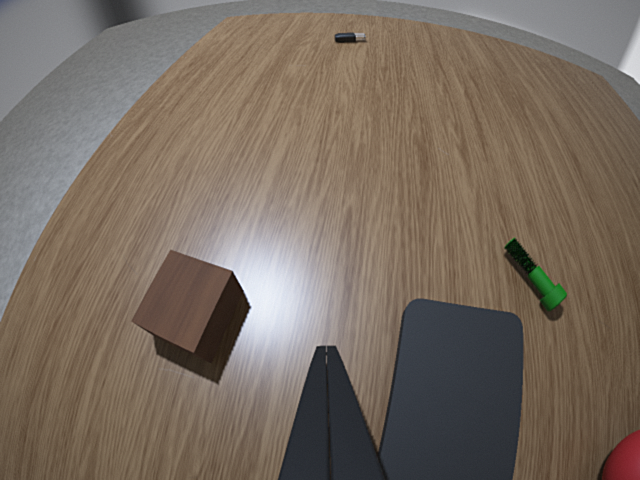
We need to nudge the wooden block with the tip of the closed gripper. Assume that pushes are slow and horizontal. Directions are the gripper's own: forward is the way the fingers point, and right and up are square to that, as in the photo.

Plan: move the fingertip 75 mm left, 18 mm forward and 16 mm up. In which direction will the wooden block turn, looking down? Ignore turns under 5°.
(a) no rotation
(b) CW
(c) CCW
a

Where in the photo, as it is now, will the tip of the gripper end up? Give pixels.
[196, 310]

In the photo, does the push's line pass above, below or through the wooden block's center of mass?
Through it
